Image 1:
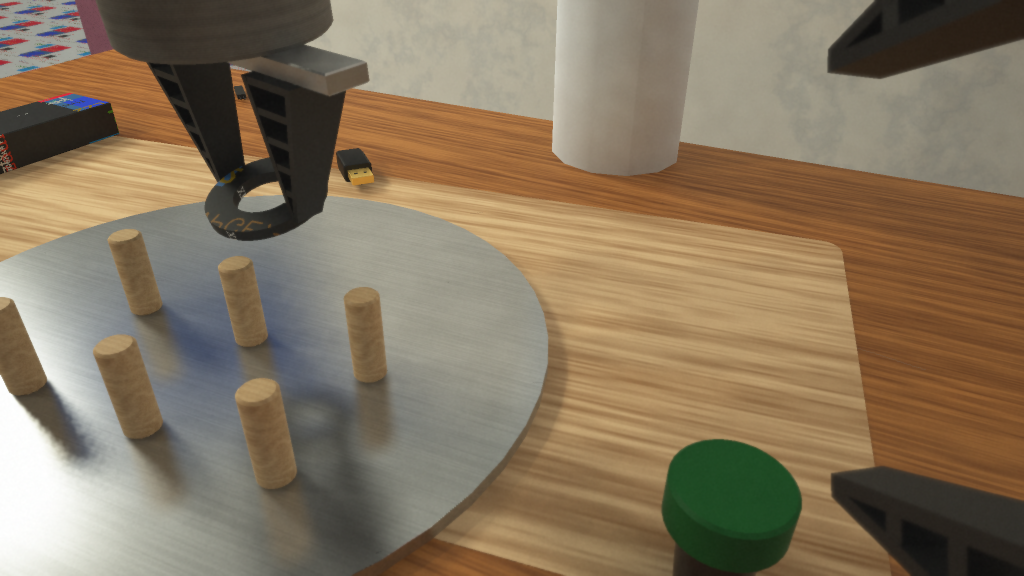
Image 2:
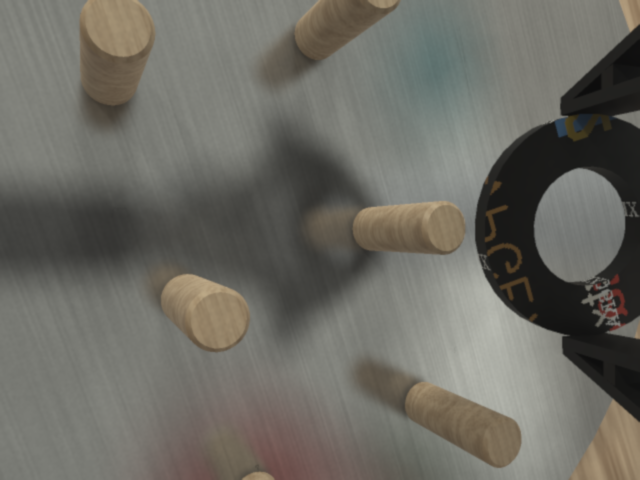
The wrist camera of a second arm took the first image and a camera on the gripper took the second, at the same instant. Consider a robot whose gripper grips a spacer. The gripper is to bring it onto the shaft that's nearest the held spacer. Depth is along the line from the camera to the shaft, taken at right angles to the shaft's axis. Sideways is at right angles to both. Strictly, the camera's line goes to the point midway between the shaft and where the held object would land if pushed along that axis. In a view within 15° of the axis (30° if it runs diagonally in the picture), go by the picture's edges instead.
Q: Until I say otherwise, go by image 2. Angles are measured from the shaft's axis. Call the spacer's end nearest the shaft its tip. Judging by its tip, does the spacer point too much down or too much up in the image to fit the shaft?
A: up
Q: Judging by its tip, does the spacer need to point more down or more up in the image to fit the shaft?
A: down
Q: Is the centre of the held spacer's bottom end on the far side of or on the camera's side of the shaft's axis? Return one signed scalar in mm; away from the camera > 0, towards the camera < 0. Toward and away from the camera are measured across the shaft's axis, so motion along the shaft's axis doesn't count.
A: +17.5
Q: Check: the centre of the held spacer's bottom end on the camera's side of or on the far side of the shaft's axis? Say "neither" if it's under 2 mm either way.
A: far side
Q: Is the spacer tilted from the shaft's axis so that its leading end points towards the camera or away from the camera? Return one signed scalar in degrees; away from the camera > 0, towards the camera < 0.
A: +15
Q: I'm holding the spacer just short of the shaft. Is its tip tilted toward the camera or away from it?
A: Away from the camera.
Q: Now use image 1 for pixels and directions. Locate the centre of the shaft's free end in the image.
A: (235, 262)
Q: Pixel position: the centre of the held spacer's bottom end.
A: (269, 201)
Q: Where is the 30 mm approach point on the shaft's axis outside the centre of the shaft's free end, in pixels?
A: (217, 183)
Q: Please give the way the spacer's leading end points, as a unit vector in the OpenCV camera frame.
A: [0.11, 0.69, 0.71]
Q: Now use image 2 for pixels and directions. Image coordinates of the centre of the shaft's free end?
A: (446, 227)
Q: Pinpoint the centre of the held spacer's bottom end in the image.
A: (574, 225)
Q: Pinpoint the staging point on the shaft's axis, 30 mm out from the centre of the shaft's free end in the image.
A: (562, 226)
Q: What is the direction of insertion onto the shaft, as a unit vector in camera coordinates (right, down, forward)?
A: [-0.41, -0.01, 0.91]
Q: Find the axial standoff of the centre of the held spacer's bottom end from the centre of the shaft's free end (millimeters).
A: 17.5
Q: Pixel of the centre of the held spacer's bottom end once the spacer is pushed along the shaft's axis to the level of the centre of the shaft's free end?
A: (509, 226)
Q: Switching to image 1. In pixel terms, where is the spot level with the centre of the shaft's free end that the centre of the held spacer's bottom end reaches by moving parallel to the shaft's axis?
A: (277, 244)
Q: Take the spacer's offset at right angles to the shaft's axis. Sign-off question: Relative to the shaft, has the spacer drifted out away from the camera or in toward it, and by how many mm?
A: Out away from the camera, 8.3 mm
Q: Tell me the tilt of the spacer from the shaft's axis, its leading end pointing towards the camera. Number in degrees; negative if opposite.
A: -10
